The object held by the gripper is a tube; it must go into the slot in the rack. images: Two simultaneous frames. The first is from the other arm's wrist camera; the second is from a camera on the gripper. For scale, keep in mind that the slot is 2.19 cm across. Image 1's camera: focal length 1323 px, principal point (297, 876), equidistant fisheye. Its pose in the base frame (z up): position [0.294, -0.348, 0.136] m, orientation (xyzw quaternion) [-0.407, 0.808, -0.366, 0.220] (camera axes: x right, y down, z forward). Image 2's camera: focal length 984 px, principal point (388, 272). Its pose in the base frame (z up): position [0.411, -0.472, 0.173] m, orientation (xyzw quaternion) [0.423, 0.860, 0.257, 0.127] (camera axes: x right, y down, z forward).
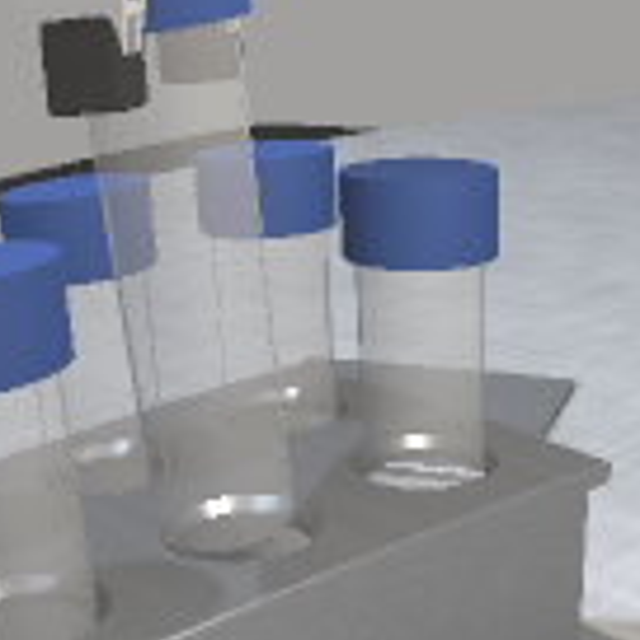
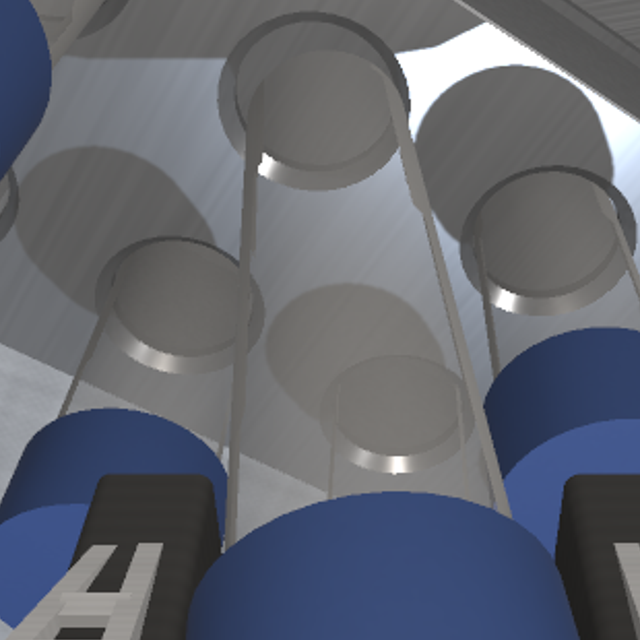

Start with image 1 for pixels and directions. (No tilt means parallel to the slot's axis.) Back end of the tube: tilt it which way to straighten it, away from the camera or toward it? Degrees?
Away from the camera, 5°

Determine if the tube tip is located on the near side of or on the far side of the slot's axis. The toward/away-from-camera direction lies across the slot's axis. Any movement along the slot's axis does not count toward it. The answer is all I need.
Near side

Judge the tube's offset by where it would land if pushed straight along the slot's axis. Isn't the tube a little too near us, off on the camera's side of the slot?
Yes

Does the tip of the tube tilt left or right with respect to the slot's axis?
Right

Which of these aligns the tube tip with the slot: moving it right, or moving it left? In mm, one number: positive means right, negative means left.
2.4
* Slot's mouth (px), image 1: (242, 526)
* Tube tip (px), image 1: (226, 522)
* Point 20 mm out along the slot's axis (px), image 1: (231, 409)
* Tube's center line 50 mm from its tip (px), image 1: (182, 220)
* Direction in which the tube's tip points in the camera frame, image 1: [0.09, 0.71, 0.70]
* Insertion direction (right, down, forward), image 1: [0.06, 0.77, 0.64]
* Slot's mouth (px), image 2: (314, 106)
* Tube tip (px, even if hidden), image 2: (326, 123)
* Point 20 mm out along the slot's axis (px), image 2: (303, 175)
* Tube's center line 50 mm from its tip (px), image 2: (350, 355)
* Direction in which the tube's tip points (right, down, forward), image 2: [-0.10, -0.55, 0.83]
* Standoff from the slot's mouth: 1.4 mm
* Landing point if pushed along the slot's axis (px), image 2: (327, 118)
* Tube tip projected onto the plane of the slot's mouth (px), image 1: (227, 530)

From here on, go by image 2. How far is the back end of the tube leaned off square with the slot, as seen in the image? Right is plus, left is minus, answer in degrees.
6°

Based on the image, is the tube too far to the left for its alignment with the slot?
No

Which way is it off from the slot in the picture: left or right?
Right
